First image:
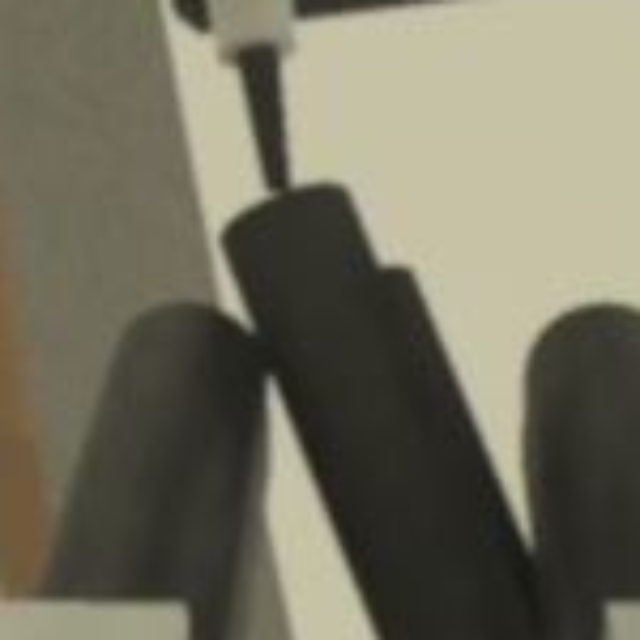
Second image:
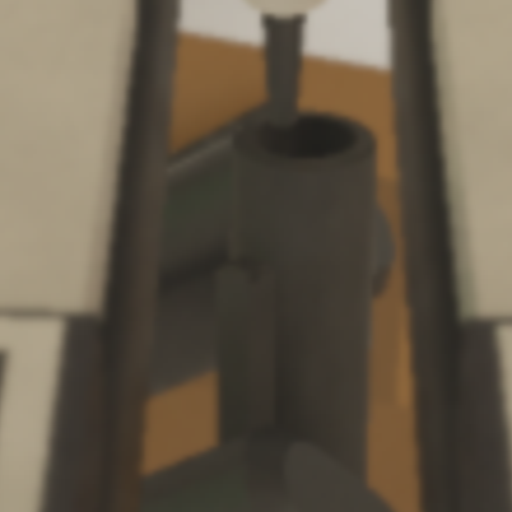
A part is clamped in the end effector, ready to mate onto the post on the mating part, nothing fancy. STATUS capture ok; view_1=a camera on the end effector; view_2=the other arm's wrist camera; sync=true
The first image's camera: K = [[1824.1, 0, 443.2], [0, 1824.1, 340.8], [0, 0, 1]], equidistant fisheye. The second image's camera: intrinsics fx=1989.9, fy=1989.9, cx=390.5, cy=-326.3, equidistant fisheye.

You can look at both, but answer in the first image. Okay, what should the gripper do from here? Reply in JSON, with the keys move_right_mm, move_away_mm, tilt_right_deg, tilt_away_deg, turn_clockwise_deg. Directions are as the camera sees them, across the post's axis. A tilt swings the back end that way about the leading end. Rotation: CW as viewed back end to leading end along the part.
{"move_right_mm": 0.0, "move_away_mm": -1.5, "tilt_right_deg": -12, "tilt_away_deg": 0, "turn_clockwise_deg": 0}
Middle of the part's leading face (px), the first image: (282, 213)
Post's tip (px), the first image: (278, 186)
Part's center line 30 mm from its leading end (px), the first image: (452, 629)
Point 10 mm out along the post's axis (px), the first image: (300, 330)
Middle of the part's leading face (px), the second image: (304, 136)
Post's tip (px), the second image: (282, 118)
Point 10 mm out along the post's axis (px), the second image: (281, 237)
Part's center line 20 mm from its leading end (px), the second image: (300, 397)
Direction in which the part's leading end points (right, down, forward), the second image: [0.03, -0.98, -0.19]
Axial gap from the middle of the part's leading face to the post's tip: 1.4 mm
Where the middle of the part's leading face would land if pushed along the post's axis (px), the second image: (305, 119)
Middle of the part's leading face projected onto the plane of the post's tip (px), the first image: (279, 193)
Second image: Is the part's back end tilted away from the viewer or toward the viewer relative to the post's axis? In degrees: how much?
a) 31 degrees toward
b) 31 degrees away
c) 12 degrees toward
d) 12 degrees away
c
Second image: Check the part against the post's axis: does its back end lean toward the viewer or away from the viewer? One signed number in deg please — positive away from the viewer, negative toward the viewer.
-12
